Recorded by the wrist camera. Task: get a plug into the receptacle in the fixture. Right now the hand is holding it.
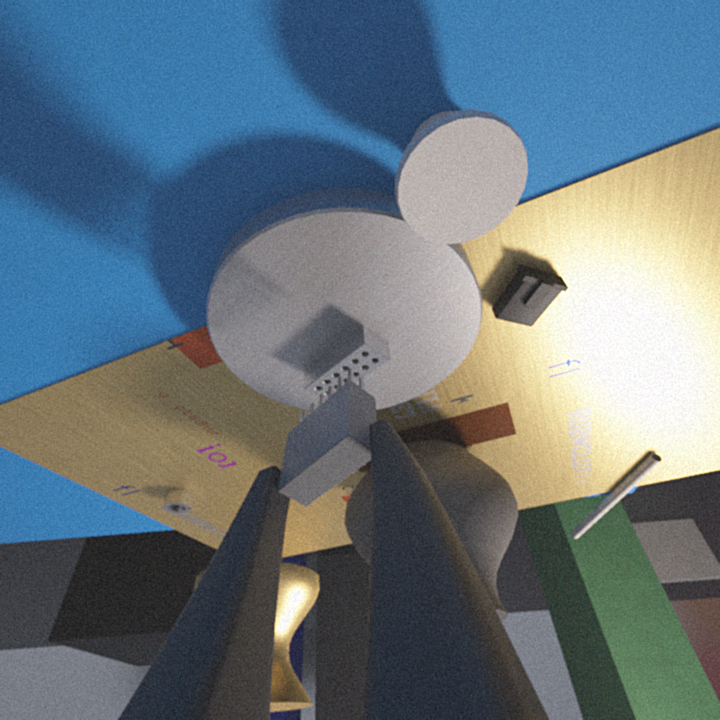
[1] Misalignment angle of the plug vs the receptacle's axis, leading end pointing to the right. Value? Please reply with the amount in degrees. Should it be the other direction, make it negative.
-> 3
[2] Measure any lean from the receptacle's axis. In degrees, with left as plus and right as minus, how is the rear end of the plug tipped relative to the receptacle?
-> +3°
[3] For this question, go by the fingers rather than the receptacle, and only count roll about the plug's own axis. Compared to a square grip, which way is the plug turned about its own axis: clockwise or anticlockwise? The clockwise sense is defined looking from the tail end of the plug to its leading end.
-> Anticlockwise
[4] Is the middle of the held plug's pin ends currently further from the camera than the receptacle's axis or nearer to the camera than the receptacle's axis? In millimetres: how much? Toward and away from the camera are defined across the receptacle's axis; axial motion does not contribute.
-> Nearer, 2.0 mm
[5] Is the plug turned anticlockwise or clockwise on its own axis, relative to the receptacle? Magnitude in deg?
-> Anticlockwise, 1°
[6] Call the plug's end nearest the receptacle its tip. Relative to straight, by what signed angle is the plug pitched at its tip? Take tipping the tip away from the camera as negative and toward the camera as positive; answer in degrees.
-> -13°
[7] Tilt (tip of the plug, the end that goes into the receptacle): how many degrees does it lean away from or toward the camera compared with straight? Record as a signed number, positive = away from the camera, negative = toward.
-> 13°
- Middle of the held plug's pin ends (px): (331, 396)
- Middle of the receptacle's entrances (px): (345, 375)
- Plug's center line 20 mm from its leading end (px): (328, 437)
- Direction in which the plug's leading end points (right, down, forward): [0.00, -0.56, 0.83]
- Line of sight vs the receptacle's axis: 50°
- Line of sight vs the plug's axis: 40°
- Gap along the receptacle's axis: 11.2 mm
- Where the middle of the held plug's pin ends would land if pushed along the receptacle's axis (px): (331, 371)
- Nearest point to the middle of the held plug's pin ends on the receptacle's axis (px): (346, 399)
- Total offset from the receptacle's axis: 5.6 mm
